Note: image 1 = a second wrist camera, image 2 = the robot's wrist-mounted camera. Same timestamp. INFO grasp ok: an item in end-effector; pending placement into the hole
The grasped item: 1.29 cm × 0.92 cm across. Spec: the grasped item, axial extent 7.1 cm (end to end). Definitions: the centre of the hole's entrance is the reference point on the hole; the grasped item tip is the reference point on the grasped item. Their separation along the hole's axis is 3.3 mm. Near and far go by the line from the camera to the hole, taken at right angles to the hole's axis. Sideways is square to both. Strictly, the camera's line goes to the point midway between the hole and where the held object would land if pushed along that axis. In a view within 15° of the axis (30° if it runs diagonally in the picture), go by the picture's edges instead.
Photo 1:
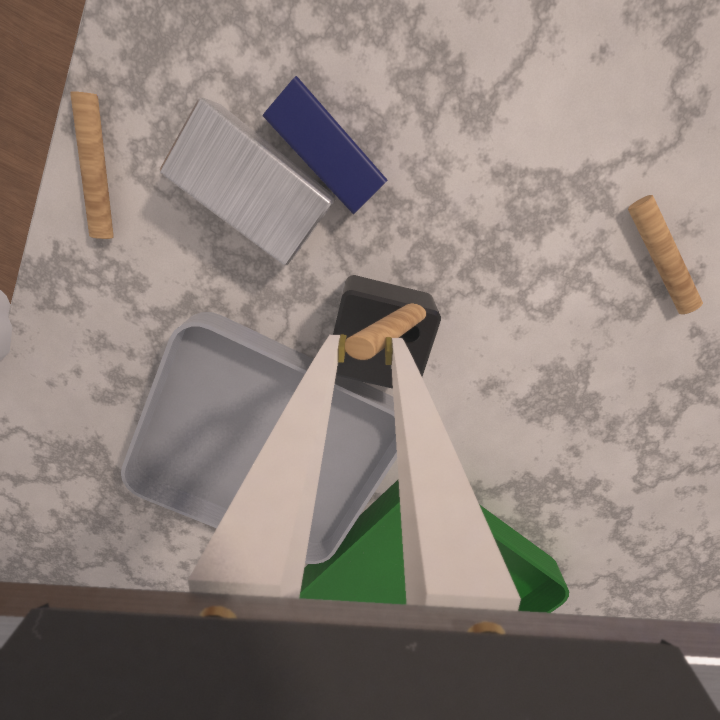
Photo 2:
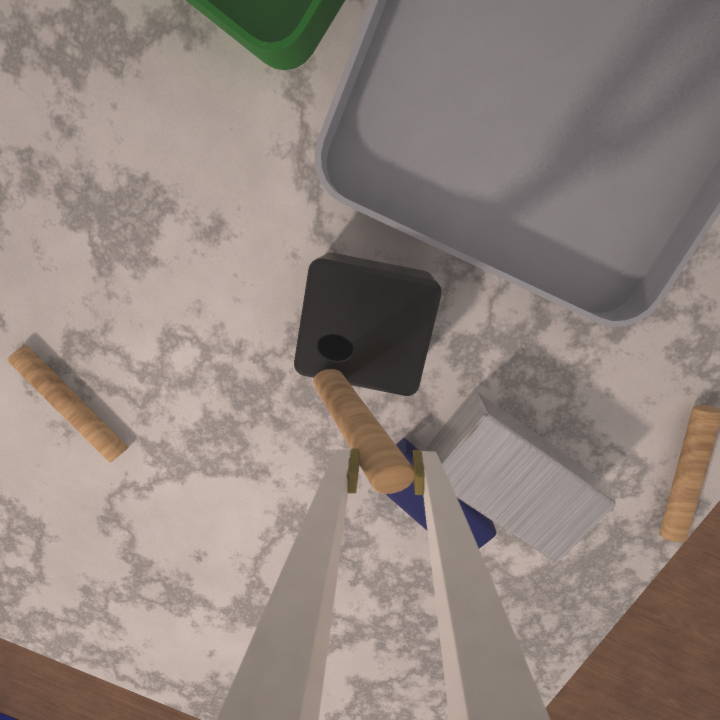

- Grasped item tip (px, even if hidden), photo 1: (413, 312)
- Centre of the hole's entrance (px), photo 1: (406, 332)
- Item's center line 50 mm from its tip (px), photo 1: (379, 335)
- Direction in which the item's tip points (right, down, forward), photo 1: [0.39, -0.27, 0.88]
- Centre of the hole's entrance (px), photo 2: (335, 348)
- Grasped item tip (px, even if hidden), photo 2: (328, 379)
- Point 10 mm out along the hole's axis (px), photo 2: (332, 355)
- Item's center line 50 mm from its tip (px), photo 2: (368, 440)
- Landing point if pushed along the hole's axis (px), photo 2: (329, 376)
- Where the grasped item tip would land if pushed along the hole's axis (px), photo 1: (413, 310)

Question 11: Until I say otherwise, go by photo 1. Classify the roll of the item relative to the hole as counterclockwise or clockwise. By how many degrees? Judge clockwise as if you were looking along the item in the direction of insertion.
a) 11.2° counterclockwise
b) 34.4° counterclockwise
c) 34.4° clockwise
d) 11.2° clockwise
a

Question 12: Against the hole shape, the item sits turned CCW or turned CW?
CCW

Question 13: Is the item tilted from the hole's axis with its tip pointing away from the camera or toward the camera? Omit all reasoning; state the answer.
Away

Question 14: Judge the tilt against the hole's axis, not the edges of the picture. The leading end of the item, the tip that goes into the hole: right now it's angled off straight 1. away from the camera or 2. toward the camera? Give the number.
1

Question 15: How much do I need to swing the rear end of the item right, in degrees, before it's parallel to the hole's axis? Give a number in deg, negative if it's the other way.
19.2

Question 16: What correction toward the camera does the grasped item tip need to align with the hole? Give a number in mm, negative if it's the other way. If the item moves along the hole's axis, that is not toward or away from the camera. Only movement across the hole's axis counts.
-10.9
